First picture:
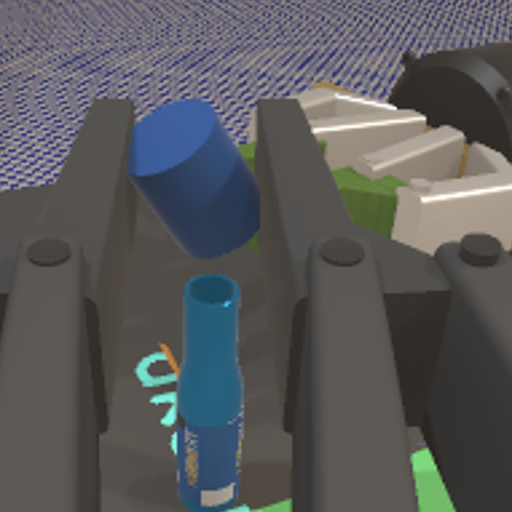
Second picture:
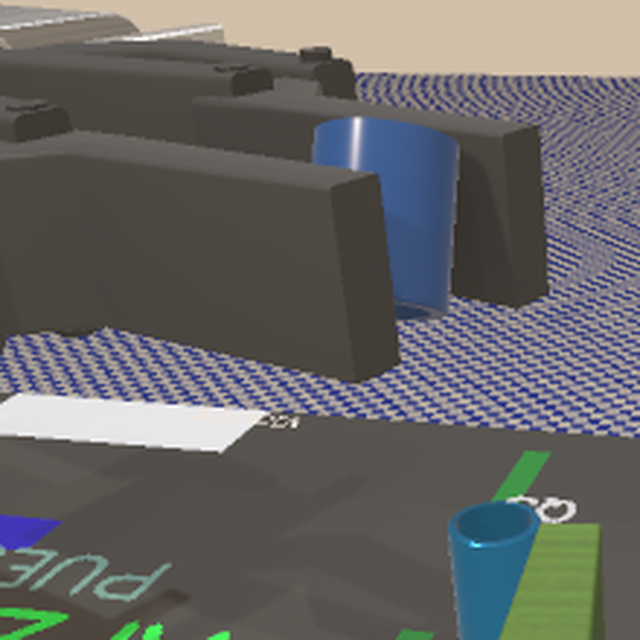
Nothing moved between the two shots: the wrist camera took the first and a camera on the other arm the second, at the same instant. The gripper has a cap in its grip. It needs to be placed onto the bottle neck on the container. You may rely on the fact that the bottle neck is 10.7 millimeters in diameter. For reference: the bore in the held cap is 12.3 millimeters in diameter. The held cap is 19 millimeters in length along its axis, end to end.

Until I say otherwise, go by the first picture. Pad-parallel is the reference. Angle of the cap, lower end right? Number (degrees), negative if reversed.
27

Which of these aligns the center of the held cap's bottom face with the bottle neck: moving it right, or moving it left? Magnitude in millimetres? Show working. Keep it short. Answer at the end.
Lower end at (222, 220), bottle neck at (211, 289)
Gap along the axis ≈ 23.8 mm
Pushed straight on, it lands at (220, 334)
Its miss has a component of 9.4 px right
Scale that way ≈ 5.51 px/mm
Offset = 9.4 / 5.51 = 1.7 mm
=> 1.7 mm left

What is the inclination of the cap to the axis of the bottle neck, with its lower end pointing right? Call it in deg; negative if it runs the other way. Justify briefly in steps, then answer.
Lower end at (222, 220)
10 mm back along its center line: (194, 178)
If it were straight, that would be at (223, 164)
The difference has a component of 29.0 px left
At about 6.58 px/mm, that's 29.0 / 6.58 = 4.4 mm
Its tail end leans asin(4.4 / 10) = 26° that way, so its lower end points right
=> 26

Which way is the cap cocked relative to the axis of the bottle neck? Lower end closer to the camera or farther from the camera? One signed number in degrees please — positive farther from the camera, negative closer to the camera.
13

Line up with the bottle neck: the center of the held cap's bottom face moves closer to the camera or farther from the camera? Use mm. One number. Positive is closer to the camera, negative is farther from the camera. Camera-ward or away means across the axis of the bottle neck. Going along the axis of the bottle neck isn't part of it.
-13.4
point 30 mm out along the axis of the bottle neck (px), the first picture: (213, 148)
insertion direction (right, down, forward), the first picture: [0.00, 0.94, 0.34]
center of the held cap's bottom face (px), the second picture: (376, 310)
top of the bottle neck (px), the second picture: (494, 521)
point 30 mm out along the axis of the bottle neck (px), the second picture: (472, 271)
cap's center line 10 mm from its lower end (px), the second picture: (382, 221)
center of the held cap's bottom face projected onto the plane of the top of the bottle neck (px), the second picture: (399, 498)

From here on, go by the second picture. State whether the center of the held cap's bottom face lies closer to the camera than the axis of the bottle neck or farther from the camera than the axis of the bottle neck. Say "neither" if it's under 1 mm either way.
farther

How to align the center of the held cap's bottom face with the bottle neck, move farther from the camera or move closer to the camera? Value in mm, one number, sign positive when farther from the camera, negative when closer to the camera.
-8.3
